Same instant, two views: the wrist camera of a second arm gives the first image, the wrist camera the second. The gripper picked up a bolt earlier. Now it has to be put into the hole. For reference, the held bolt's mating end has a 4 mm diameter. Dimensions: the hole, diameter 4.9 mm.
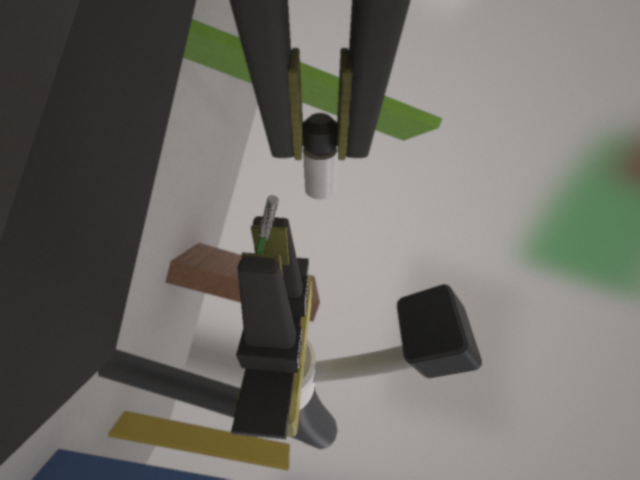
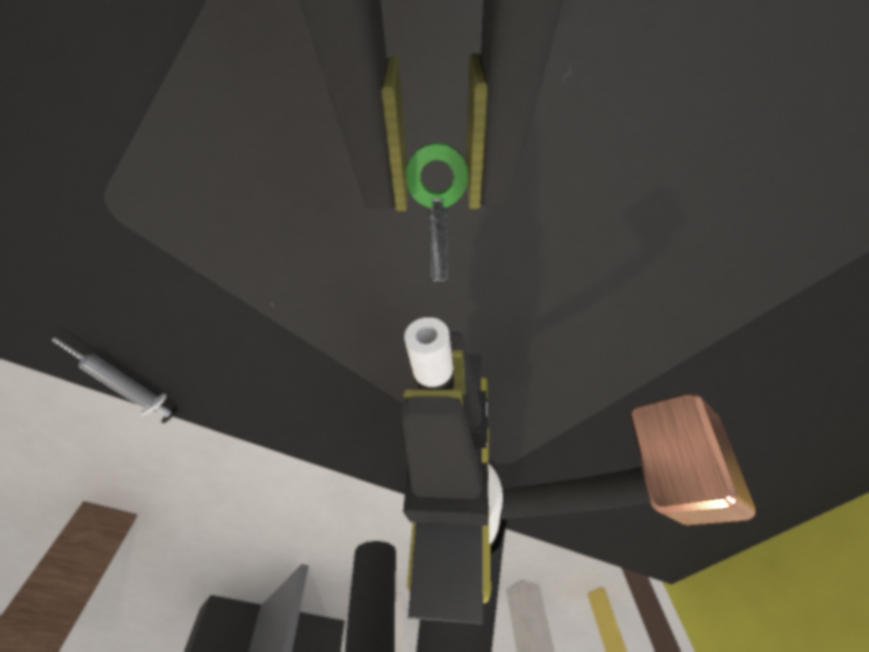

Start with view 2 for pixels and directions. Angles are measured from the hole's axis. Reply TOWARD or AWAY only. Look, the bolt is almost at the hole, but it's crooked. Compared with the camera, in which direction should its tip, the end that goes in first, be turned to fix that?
AWAY
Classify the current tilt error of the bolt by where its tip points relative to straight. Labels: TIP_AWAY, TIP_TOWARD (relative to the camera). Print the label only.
TIP_TOWARD
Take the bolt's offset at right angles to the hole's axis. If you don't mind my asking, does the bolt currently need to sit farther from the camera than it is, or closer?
closer
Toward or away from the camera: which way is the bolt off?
Away from the camera
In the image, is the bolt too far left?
No
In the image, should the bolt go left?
Yes
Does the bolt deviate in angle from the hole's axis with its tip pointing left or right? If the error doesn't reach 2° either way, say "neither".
Left
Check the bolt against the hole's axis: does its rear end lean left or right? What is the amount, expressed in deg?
Right, 5°
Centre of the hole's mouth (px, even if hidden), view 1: [319, 189]
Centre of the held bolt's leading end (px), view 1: [273, 198]
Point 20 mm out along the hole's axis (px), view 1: [319, 230]
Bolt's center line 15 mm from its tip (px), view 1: [265, 229]
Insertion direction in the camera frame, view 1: [0.00, -0.64, -0.77]
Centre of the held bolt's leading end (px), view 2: [439, 277]
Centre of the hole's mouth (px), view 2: [426, 335]
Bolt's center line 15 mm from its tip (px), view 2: [438, 216]
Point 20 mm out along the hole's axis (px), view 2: [414, 270]
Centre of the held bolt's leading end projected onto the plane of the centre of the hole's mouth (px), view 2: [440, 284]
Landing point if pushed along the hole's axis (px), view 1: [272, 193]
